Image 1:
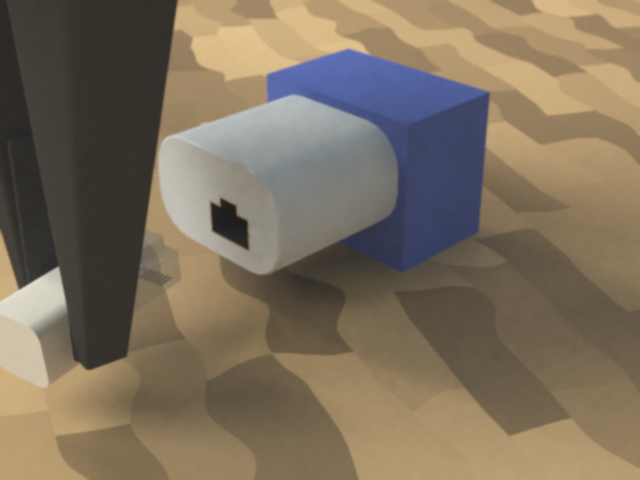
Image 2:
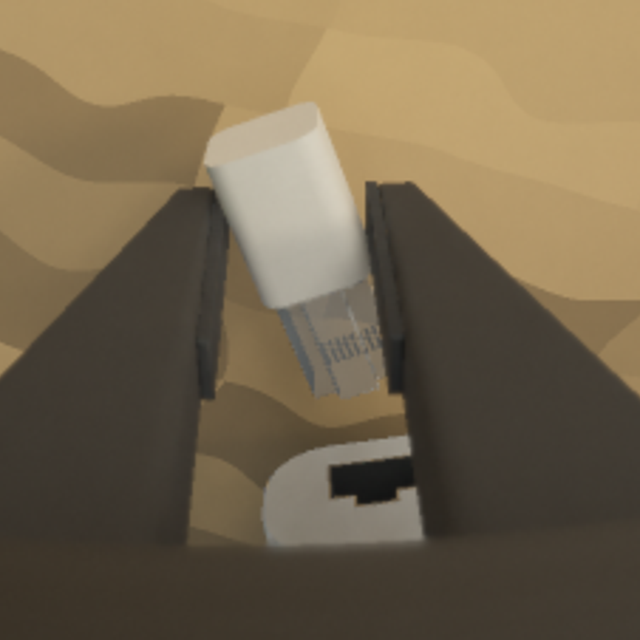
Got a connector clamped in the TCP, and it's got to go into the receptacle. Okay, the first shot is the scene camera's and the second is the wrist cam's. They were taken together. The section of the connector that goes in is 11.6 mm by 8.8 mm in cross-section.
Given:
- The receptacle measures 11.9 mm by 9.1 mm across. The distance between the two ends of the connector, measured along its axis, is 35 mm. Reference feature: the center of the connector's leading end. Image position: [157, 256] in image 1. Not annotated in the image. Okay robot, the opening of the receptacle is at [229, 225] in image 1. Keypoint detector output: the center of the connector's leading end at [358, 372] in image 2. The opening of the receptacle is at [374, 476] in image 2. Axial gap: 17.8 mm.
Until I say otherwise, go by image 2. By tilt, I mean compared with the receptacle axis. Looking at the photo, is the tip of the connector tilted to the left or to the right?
To the right.
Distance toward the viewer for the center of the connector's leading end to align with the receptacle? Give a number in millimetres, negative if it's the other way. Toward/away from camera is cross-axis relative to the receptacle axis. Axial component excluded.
0.0
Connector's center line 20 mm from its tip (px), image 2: [304, 241]
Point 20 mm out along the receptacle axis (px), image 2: [355, 358]
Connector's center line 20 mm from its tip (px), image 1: [81, 306]
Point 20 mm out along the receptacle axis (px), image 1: [148, 260]
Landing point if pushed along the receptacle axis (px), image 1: [229, 225]
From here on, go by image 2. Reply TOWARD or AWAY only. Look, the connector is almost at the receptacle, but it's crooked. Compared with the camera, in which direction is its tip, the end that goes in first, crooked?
TOWARD
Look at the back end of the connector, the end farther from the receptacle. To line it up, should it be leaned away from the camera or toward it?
Toward it
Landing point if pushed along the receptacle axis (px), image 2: [374, 476]
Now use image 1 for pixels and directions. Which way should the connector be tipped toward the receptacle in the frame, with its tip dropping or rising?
dropping
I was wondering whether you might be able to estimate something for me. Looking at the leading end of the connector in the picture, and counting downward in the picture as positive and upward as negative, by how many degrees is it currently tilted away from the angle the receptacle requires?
-8°
